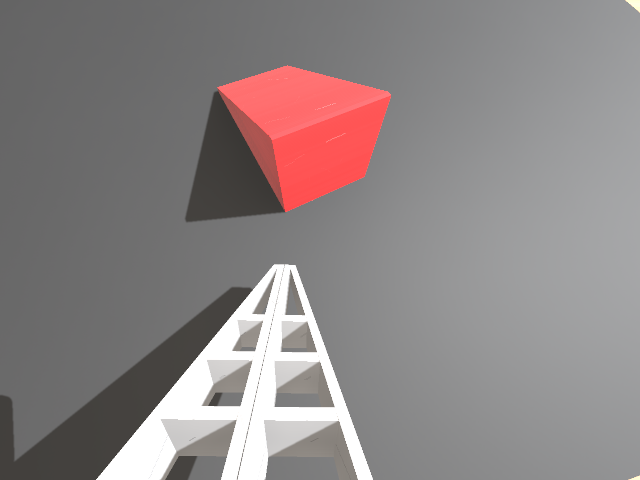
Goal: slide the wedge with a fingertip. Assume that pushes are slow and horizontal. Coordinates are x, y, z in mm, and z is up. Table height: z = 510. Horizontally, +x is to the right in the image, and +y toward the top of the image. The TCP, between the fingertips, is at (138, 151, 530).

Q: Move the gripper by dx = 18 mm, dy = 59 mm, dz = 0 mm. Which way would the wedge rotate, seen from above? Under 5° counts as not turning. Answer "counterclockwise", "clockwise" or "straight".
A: counterclockwise

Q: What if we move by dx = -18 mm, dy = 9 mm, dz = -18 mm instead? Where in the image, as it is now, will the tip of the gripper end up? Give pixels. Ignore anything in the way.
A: (250, 262)
